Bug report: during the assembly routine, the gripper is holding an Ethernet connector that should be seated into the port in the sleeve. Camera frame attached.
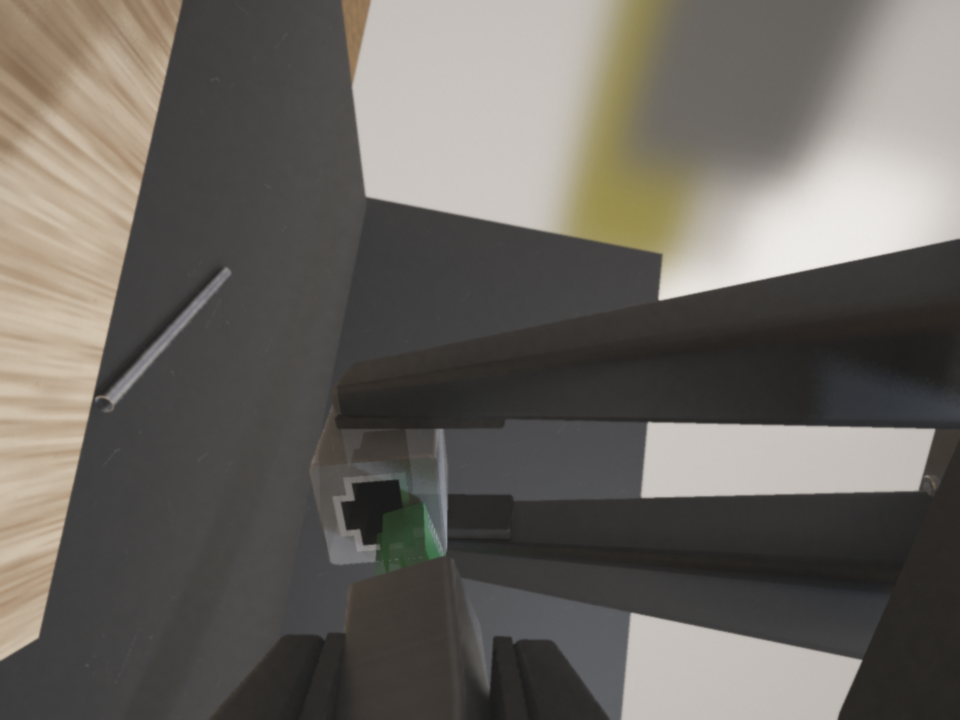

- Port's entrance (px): [380, 513]
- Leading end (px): [415, 534]
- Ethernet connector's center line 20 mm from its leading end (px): [417, 636]
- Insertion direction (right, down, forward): [-0.05, -0.41, 0.91]
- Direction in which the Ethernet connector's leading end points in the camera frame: [-0.11, -0.41, 0.91]
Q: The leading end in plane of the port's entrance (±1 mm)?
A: Yes
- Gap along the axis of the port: 0.4 mm
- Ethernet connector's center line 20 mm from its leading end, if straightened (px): [407, 636]
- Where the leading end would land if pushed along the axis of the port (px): [415, 532]
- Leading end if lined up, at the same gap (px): [380, 514]
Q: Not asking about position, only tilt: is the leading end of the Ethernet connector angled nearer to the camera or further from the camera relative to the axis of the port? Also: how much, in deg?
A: 1° further
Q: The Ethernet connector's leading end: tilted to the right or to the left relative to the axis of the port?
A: Left
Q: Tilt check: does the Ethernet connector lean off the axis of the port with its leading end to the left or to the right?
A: Left
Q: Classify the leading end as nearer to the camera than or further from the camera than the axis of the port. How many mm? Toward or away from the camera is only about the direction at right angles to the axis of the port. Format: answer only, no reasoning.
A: 3.2 mm further
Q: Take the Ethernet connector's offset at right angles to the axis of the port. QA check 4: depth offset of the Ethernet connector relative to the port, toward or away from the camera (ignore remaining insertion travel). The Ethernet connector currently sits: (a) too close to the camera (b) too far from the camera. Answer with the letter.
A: b
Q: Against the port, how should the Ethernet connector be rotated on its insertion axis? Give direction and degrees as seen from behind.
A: Clockwise 12°
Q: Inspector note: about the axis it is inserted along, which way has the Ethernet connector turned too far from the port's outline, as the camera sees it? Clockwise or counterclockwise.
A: counterclockwise
